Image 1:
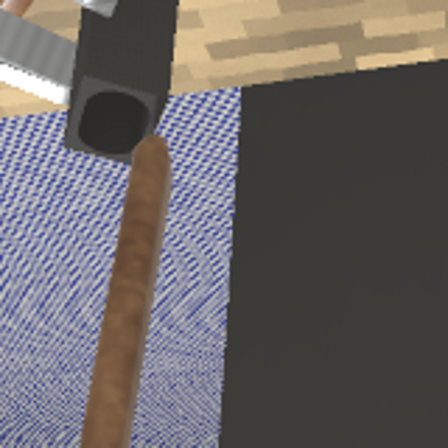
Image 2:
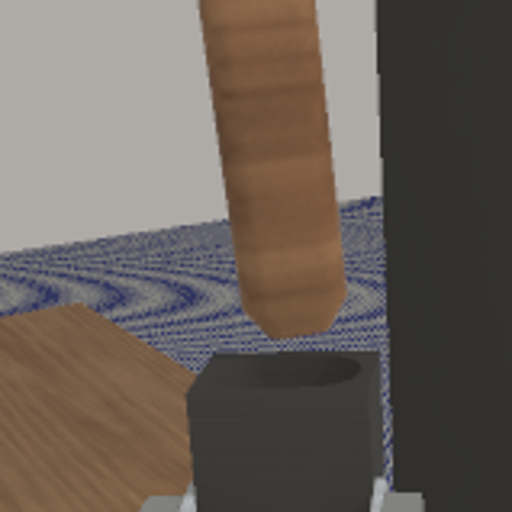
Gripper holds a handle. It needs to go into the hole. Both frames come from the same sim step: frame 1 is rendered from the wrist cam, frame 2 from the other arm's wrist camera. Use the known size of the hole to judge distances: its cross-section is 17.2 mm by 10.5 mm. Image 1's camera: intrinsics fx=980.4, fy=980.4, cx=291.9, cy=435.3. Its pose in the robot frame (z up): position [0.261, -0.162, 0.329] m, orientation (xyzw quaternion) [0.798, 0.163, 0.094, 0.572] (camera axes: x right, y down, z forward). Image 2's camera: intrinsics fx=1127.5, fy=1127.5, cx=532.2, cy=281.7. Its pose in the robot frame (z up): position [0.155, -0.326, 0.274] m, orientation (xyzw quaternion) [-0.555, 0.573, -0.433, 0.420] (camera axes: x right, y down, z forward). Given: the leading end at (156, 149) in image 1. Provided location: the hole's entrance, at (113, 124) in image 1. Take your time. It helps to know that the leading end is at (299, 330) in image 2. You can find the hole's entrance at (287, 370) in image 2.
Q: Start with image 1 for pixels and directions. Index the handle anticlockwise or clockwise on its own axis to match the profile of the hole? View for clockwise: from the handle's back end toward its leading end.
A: clockwise
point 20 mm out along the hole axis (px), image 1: (100, 230)

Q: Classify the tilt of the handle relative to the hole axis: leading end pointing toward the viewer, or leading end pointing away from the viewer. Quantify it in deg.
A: 3° away

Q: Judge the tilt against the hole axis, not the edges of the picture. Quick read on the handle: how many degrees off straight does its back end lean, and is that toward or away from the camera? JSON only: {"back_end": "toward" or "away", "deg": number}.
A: {"back_end": "toward", "deg": 3}
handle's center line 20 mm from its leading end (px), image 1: (139, 250)

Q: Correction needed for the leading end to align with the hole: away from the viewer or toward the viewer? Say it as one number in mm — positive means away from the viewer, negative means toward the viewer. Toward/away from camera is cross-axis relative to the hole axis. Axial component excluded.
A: -1.4

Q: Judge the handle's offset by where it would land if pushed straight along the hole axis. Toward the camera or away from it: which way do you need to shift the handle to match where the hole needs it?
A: Toward
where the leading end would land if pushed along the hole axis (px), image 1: (157, 137)
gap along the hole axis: 2.4 mm

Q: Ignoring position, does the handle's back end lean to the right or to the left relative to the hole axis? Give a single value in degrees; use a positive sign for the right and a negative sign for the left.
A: -3

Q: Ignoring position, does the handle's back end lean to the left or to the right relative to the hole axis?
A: left
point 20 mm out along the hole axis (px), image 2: (276, 203)
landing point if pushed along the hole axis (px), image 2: (300, 349)

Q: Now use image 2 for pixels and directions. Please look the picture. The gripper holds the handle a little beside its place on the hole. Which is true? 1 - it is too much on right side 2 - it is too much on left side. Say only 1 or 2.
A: 1

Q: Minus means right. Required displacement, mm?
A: 1.6 mm
